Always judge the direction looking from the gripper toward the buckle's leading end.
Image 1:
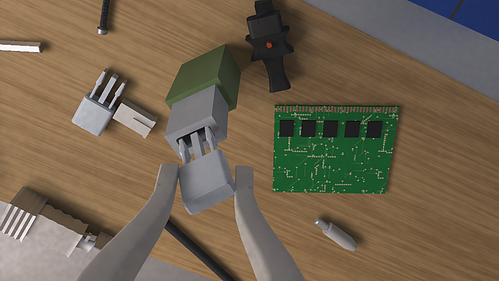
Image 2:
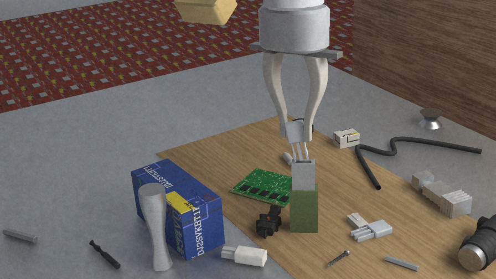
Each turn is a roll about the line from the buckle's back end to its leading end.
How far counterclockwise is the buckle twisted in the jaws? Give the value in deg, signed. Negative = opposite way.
26
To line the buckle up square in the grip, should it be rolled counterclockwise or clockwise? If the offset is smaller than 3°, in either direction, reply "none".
clockwise
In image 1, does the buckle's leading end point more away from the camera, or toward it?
away
